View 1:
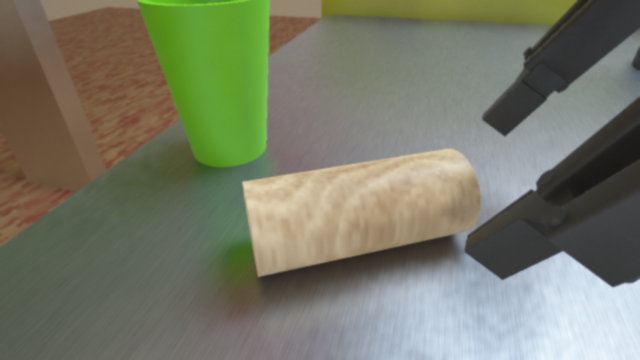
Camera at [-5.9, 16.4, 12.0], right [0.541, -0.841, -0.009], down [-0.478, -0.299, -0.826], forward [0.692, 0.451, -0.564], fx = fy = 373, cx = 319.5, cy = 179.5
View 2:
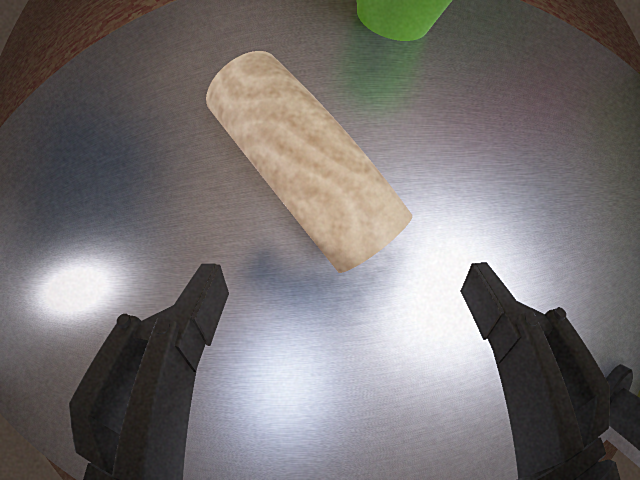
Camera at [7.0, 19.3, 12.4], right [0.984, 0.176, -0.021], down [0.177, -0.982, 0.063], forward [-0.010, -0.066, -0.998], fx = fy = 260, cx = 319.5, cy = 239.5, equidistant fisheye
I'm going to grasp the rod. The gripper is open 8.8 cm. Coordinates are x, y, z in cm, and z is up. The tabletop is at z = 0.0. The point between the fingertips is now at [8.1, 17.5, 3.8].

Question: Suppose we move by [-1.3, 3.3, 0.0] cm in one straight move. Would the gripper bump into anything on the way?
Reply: No

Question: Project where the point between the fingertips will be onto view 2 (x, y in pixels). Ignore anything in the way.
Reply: [329, 178]

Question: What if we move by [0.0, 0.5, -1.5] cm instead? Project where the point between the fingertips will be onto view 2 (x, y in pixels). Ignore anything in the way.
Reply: [348, 261]
